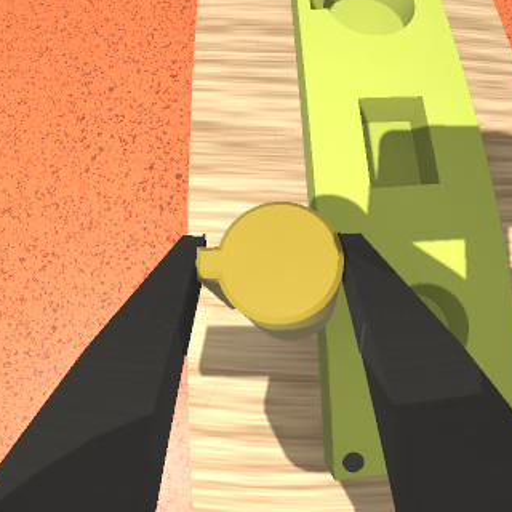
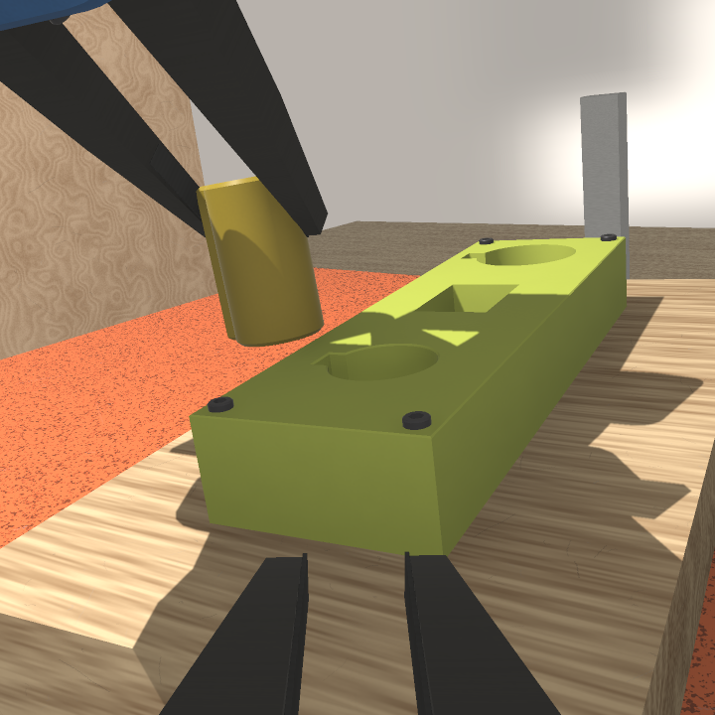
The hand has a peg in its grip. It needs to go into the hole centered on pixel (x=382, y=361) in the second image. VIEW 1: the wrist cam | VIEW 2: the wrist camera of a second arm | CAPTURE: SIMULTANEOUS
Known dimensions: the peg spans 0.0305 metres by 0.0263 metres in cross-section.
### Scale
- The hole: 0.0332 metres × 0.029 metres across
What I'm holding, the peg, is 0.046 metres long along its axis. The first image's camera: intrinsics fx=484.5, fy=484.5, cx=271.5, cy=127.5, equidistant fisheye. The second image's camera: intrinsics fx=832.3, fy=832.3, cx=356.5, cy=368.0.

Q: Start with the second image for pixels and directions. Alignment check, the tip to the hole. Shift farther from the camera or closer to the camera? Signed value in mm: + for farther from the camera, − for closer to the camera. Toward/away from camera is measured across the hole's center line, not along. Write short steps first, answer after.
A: The second image: tip at (281, 335), hole at (382, 361)
The first image: tip at (290, 297), hole at (425, 329)
Let g be the gap along the axis, d the offset away from the second image's camera, and s the offset to the right in the second image
s ≈ -26.8 mm
In the second image it looks 10.8 mm out along the axis: 0.95 g + 0.3 d + 0.02 s = 10.8
In the first image it looks -18.3 mm across the axis (down is positive): -0.91 d - 0.41 s = -18.3
Solving: g = 1.8 mm, d = 32.2 mm
Answer: -32.2
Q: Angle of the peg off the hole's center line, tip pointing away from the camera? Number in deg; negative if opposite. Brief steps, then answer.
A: Tip at (281, 335)
30 mm back along its center line: (260, 234)
If it were straight, that would be at (265, 235)
The difference has a component of 1.2 px farther from the camera
At about 0.55 px/mm, that's 1.2 / 0.55 = 2.2 mm
Its rear end leans asin(2.2 / 30) = 4° that way, so its tip points closer to the camera
Answer: -4
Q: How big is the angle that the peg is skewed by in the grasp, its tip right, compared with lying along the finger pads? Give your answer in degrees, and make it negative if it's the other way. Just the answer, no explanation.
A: 5
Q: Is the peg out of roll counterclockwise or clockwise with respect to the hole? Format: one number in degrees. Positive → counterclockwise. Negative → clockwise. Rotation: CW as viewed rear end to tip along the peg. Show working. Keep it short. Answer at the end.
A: Across its tip, its midline runs from (244, 338) to (320, 333)
Matched to the hole, that would run from (243, 338) to (321, 333)
So it's rolled about 2° clockwise
Answer: -2
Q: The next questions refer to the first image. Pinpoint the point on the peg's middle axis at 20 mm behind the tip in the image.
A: (286, 284)
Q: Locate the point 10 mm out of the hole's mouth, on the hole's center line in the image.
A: (435, 327)
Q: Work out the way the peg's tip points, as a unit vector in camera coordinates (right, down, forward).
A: [0.09, 0.49, 0.87]
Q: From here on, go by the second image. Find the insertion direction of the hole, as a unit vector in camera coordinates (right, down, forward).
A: [0.12, 0.94, 0.31]
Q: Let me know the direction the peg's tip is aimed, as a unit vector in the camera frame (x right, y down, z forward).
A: [0.18, 0.95, 0.24]
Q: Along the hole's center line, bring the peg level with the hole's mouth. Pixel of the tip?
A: (282, 341)
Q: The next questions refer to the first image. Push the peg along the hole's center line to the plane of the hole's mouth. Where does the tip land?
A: (290, 298)
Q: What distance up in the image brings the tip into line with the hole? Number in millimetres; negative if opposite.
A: -11.6
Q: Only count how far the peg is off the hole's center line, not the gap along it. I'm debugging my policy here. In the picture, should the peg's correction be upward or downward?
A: Downward
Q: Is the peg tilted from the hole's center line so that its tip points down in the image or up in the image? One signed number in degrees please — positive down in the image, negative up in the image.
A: 2
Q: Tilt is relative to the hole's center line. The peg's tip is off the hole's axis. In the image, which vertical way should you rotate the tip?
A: Up
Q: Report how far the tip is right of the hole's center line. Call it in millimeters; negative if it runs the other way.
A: -40.2
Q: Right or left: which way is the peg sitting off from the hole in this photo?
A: left
